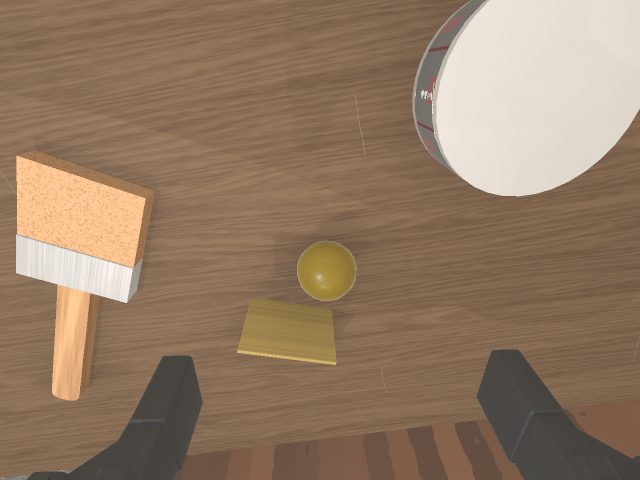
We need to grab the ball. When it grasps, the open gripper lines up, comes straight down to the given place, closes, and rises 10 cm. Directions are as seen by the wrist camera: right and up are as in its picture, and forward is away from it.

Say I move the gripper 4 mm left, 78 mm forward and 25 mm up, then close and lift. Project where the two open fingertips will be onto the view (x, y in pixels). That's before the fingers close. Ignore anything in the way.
(242, 276) and (409, 274)

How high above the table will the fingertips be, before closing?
19 mm

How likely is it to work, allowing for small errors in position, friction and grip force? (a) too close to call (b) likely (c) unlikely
b
